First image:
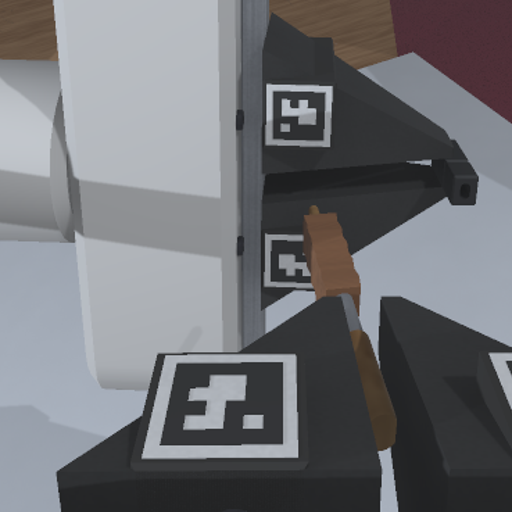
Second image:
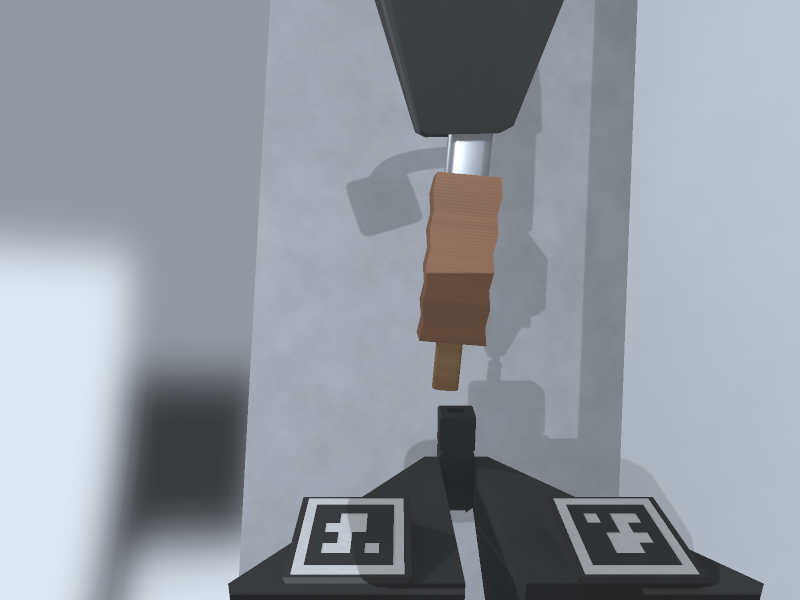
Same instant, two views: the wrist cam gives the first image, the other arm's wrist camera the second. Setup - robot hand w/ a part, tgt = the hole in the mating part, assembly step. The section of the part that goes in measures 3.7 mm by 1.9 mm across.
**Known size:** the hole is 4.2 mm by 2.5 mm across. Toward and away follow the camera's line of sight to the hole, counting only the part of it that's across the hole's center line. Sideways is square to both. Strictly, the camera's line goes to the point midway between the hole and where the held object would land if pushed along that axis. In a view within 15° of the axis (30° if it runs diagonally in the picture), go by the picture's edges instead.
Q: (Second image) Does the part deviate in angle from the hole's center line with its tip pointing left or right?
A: left
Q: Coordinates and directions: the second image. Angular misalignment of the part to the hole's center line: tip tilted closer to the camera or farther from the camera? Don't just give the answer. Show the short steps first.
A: If it were straight, the part would be seen about 67° from end-on
It's seen about 74° from end-on
Its rear end leans 74 - 67 = 7° farther from the camera, so its tip points closer to the camera
Answer: closer
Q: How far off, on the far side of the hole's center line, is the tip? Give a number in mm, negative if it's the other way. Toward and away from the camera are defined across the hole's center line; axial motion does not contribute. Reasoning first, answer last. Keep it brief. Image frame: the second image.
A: The second image: tip at (444, 388), hole at (456, 410)
The first image: tip at (313, 212), hole at (465, 191)
Let g be the gap along the axis, d the offset away from the second image's camera, and s the offset to the right in the second image
s ≈ -2.1 mm
In the second image it looks 2.9 mm out along the axis: 0.9 g + 0.43 d = 2.9
In the first image it looks -29.5 mm across the axis (right is positive): 0.79 d - 0.61 s = -29.5
Solving: g = 21.8 mm, d = -39.0 mm
Answer: -39.0
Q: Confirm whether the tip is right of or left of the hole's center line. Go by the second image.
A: left
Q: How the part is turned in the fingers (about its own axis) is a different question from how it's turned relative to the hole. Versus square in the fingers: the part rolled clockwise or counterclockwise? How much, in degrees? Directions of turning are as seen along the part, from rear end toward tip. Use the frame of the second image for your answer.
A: 0°
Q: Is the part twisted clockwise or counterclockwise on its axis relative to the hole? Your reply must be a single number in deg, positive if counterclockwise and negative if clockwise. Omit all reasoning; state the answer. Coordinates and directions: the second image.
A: 1
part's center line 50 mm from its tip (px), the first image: (372, 403)
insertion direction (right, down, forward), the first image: [-0.04, -0.34, 0.94]
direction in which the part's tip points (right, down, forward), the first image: [-0.15, -0.42, 0.90]
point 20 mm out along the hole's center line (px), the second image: (458, 323)
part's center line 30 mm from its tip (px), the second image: (466, 170)
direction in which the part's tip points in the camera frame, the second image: [-0.09, 0.99, 0.12]
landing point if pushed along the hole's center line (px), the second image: (441, 523)
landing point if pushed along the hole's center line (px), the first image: (307, 167)
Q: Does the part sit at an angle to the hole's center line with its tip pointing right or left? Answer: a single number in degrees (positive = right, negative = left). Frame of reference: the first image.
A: -4
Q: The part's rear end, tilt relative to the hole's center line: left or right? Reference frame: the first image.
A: right
